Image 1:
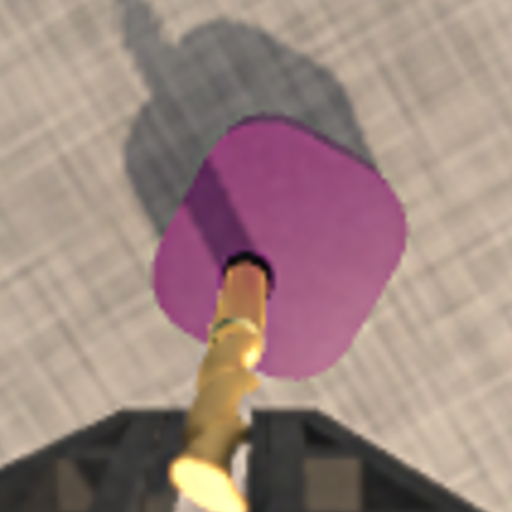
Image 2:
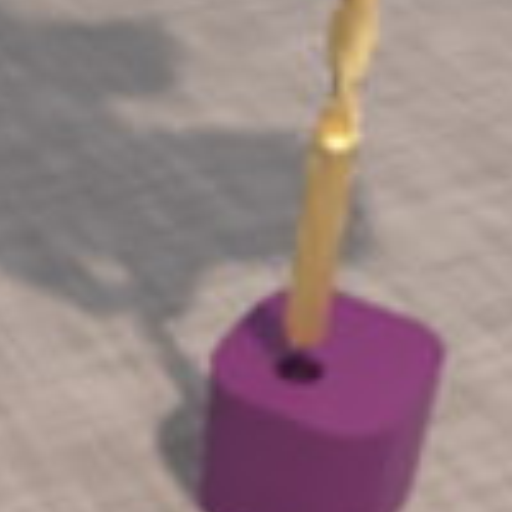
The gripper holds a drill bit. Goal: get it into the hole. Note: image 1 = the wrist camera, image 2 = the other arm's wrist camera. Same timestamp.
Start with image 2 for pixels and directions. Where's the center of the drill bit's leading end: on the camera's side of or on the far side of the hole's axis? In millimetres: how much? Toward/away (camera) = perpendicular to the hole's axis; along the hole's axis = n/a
0.0 mm
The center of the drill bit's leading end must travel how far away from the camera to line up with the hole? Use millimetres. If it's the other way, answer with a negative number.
0.0
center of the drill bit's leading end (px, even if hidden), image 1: (245, 284)
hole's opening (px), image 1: (246, 277)
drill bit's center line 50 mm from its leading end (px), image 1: (232, 357)
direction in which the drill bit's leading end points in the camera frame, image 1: [0.00, -0.22, 0.97]
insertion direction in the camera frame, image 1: [0.00, -0.22, 0.97]
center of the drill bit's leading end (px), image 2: (303, 337)
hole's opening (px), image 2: (298, 366)
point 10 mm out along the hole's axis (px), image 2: (305, 325)
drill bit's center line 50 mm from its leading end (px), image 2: (341, 98)
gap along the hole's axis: 7.1 mm
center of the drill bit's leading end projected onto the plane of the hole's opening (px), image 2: (298, 366)
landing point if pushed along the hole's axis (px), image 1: (246, 277)
